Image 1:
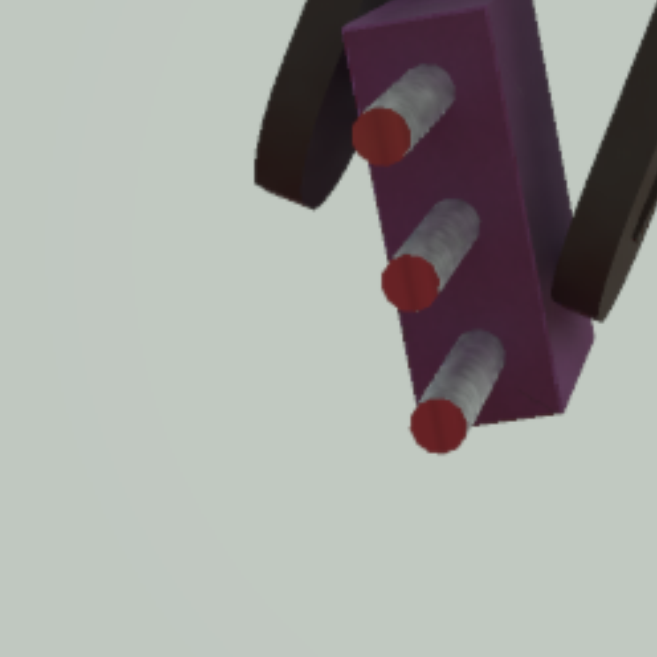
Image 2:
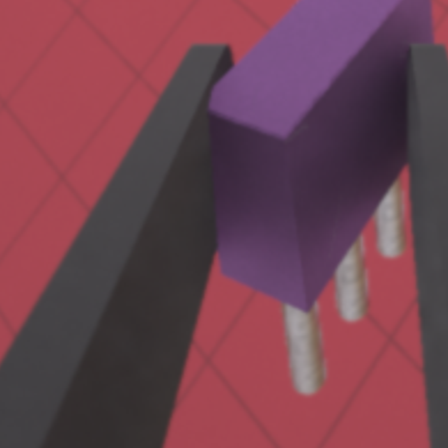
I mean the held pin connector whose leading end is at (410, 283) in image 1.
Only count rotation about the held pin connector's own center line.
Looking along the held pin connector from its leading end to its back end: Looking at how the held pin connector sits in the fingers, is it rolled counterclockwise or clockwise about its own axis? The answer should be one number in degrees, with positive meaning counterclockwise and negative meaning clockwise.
29
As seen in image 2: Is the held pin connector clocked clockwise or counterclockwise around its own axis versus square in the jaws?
Clockwise
